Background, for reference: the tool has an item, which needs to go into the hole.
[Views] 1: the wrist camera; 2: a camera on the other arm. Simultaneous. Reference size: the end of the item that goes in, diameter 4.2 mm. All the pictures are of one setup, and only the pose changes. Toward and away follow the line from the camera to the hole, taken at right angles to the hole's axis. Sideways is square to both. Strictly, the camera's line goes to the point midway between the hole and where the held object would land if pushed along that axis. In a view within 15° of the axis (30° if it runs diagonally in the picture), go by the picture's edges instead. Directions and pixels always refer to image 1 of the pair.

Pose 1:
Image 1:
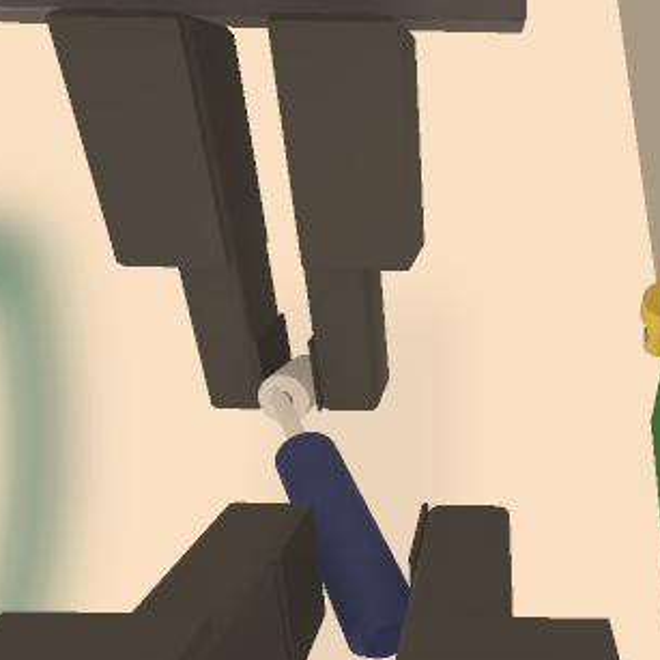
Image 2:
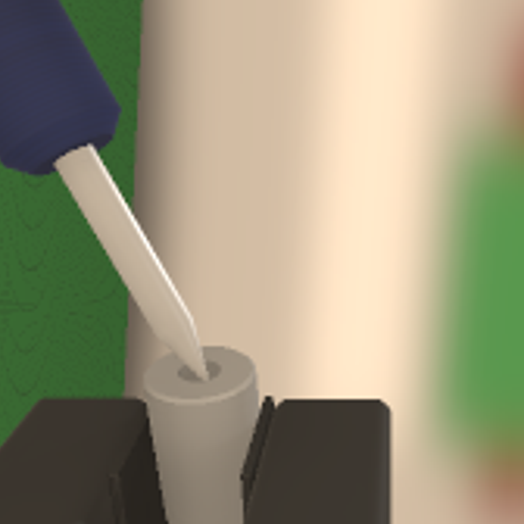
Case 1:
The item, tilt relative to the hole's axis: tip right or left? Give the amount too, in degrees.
28° left
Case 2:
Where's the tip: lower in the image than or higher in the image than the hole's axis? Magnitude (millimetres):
4 mm higher
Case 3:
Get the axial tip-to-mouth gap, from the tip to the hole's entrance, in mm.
1

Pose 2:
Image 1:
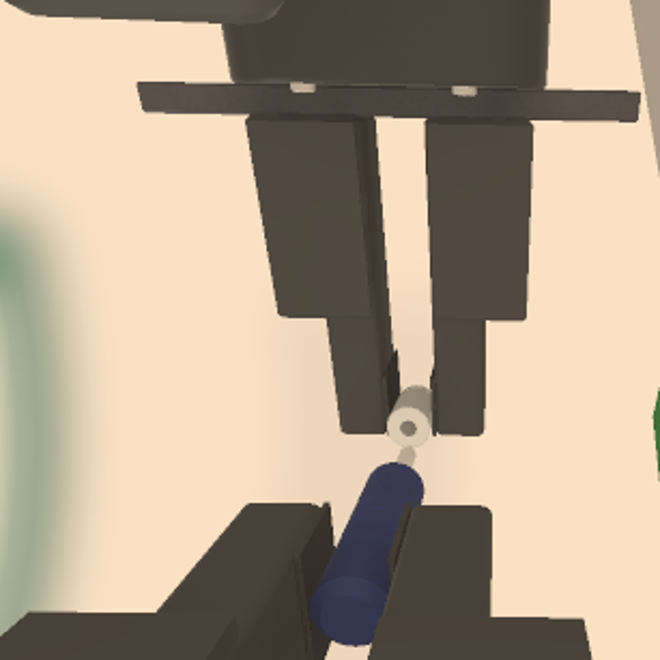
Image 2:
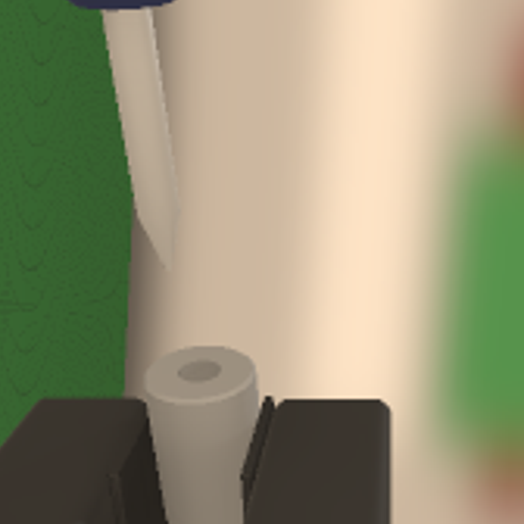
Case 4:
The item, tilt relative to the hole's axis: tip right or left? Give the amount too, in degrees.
0°
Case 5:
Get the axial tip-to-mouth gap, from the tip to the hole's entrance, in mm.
12

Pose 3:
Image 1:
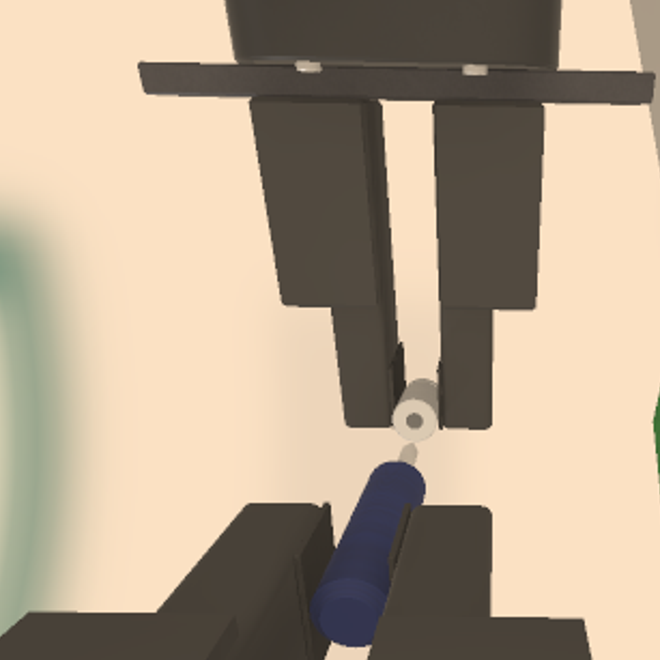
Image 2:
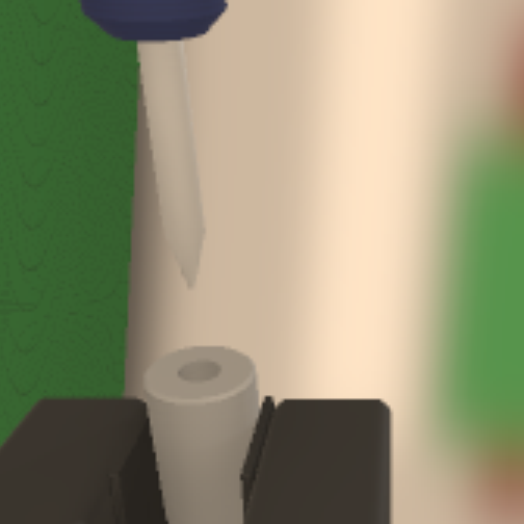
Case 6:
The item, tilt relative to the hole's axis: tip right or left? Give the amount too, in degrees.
0°
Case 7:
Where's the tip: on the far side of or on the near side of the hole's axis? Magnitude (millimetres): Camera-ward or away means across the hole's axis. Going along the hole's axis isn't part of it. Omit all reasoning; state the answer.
3 mm to the far side
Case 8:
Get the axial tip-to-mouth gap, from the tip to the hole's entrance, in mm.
9

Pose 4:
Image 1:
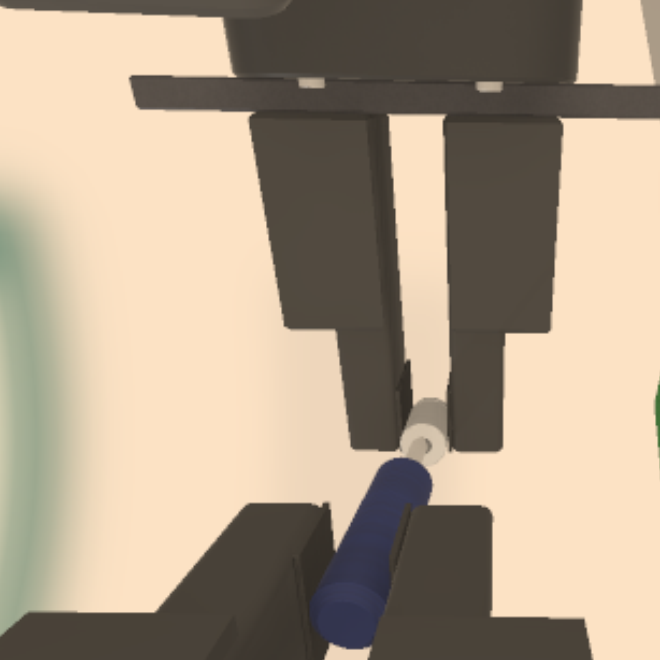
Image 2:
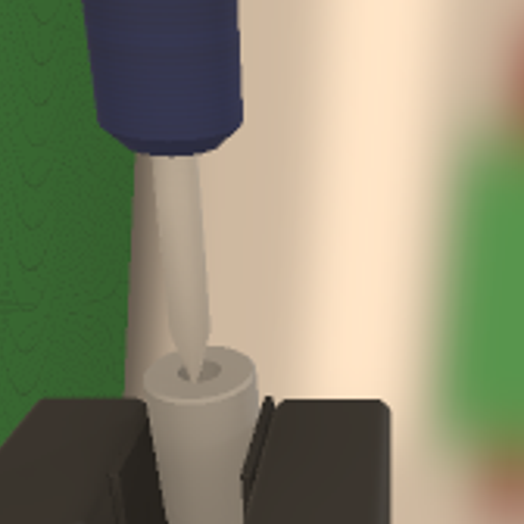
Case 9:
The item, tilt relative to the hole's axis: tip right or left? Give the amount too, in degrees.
2° right
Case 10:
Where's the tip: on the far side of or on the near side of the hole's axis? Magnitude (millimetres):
2 mm to the near side
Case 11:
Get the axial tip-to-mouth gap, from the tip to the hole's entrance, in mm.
0

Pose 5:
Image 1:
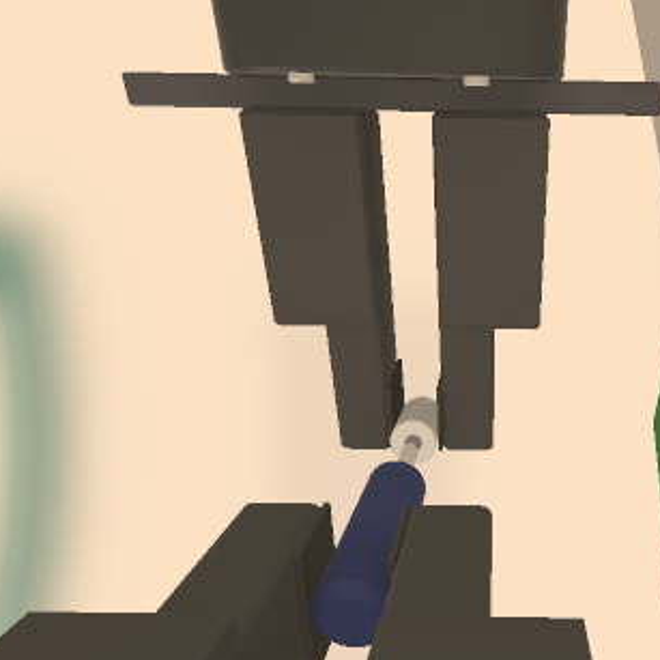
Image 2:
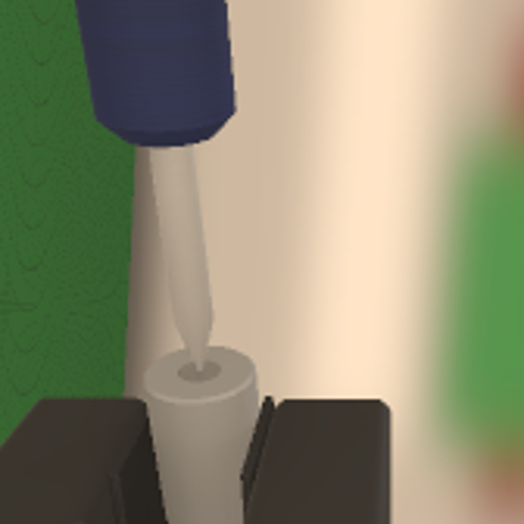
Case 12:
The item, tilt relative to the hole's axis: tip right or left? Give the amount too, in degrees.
0°
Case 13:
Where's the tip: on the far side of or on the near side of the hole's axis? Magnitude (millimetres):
0 mm
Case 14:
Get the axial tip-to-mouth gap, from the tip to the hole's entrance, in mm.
0

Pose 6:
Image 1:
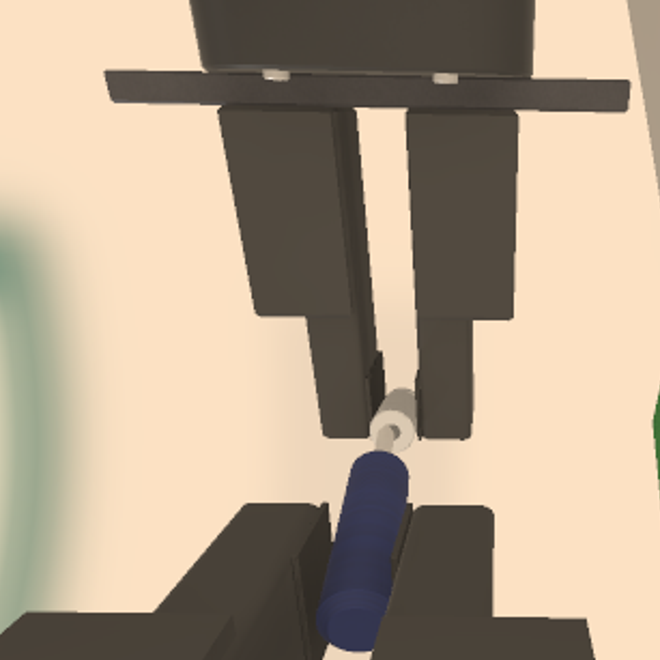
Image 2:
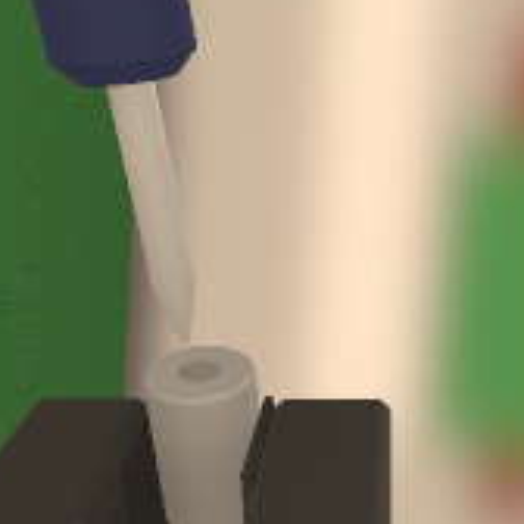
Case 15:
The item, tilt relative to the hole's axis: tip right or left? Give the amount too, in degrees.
7° left
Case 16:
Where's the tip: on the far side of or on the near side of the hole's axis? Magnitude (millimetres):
4 mm to the near side
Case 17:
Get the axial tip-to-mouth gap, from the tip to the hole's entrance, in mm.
6
